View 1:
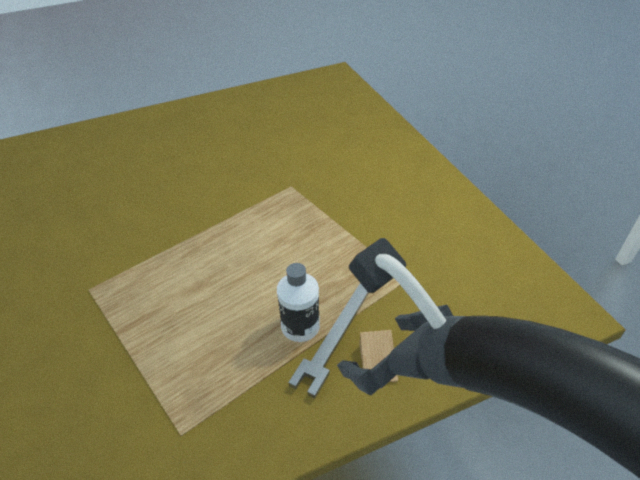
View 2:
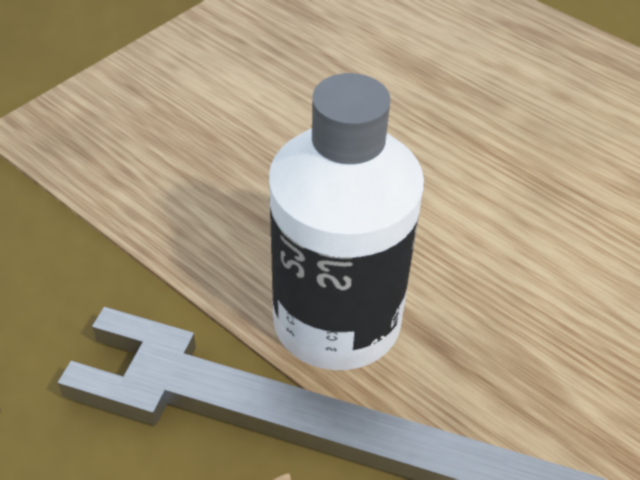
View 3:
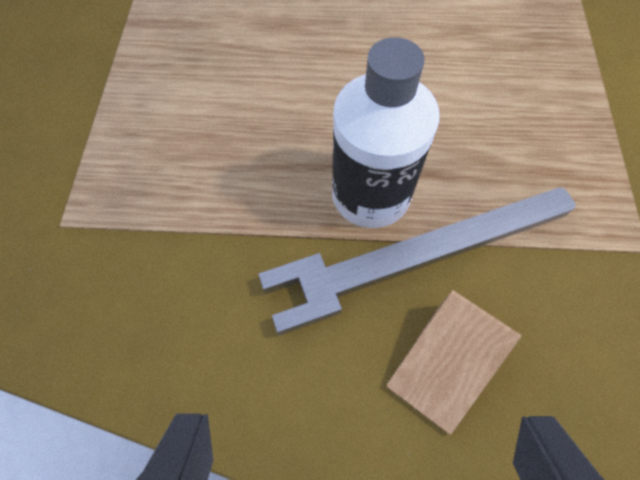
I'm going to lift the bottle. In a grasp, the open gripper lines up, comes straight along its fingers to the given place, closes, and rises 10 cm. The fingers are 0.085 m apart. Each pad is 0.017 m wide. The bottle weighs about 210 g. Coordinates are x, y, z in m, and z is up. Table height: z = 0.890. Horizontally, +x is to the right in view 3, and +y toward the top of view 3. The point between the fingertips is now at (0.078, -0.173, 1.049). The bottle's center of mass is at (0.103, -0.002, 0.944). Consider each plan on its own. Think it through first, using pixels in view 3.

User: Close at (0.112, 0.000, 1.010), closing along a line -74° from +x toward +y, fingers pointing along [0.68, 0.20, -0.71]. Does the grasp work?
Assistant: Open fingertips: (381, 17) and (440, 137)
Their height above the table: 0.120 m
Way in: clear.
The fingers overlap it by 0.024 m from their tips.
Width at the pads: 0.027 m
Once gripped, the pads press on it head-on.
Weight: about 210 g
Center of mass: (379, 150)
The pads can hold that.
Answer: Yes

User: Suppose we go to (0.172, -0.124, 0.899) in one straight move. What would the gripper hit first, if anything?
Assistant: Path of the gripper's tip: (362, 438) to (490, 352)
Height above the table: 0.159 m to 0.009 m
After 0.173 m, a finger hits the wedge at (416, 365).
Answer: The wedge

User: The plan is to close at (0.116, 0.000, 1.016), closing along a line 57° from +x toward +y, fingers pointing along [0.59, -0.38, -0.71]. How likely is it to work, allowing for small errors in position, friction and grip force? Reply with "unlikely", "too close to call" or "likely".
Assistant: Open fingertips: (377, 121) and (456, 13)
Their height above the table: 0.126 m
Way in: clear.
The fingers overlap it by 0.016 m from their tips.
Width at the pads: 0.027 m
Once gripped, the pads press on it head-on.
Weight: about 210 g
Center of mass: (379, 150)
The pads can hold that.
Answer: likely

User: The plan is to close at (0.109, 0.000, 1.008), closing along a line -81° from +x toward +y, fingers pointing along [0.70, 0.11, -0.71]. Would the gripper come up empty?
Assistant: Open fingertips: (385, 18) and (423, 141)
Their height above the table: 0.118 m
Way in: clear.
The fingers overlap it by 0.023 m from their tips.
Width at the pads: 0.027 m
Once gripped, the pads press on it head-on.
Weight: about 210 g
Center of mass: (379, 150)
The pads can hold that.
Answer: No

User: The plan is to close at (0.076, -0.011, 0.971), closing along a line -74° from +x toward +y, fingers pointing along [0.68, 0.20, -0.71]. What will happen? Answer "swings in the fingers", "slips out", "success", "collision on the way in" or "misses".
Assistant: Open fingertips: (317, 83) and (360, 197)
Their height above the table: 0.081 m
Way in: clear.
The fingers overlap it by 0.008 m from their tips.
They meet a corner or a slope.
That's too steep for friction to hold.
Answer: slips out

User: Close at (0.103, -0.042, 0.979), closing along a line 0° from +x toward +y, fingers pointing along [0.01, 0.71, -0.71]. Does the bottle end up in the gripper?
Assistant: Open fingertips: (311, 173) and (467, 173)
Their height above the table: 0.089 m
Way in: clear.
Between the pads: nothing. They close 0.006 m short of it.
Answer: No
